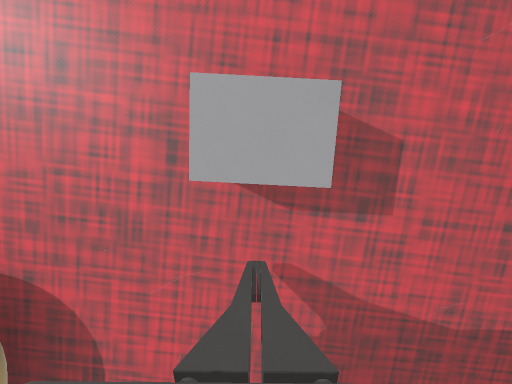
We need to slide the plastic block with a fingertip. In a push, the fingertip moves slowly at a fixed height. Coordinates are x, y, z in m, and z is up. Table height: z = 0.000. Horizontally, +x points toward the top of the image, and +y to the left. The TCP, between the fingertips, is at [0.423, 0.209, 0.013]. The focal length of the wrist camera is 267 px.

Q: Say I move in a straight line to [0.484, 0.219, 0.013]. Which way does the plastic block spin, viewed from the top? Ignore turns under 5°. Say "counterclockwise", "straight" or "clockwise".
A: clockwise
